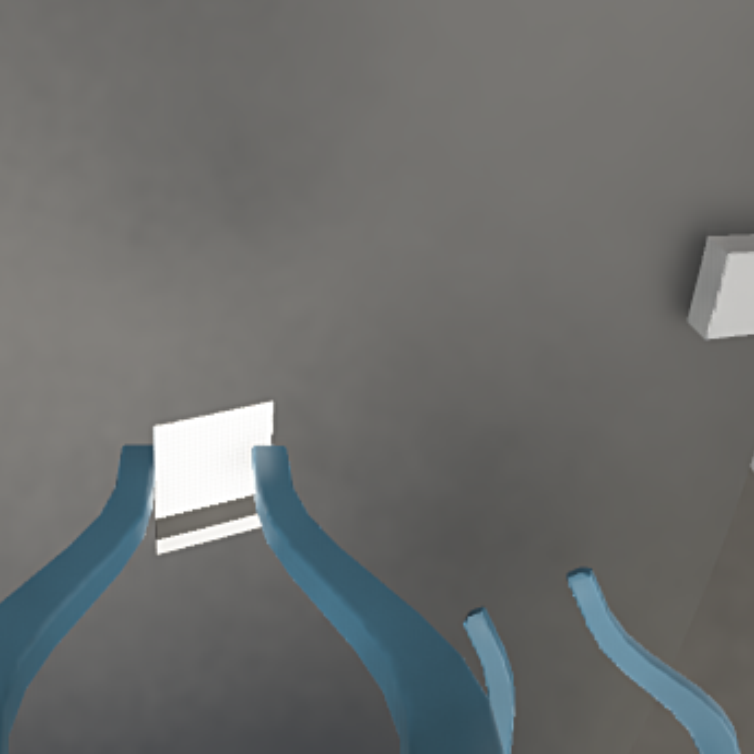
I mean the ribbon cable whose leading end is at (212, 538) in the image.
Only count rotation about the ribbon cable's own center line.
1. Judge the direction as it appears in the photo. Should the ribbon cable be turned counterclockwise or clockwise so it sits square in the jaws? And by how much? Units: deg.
clockwise, 24.5°
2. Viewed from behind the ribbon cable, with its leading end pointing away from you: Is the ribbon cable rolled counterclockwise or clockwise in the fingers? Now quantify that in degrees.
counterclockwise, 24.5°
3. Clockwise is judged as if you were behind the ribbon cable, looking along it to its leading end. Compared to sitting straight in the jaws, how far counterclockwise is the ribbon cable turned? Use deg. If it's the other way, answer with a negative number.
+24.5
